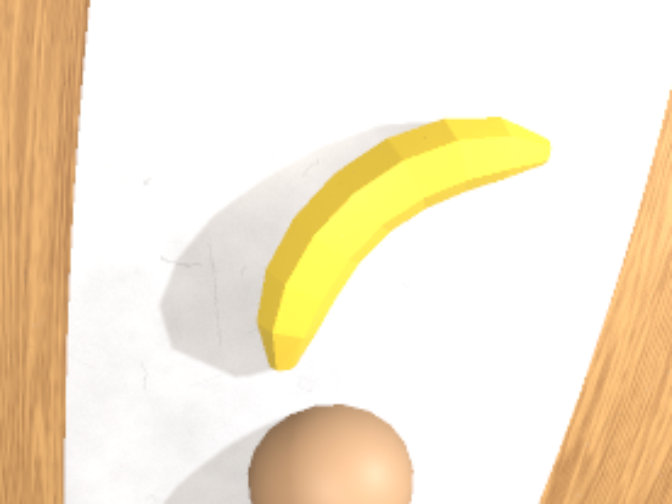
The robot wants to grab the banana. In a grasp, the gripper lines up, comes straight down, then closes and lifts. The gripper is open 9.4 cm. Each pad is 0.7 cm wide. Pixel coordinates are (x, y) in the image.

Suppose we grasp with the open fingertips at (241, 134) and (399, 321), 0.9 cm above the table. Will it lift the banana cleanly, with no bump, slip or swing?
Yes
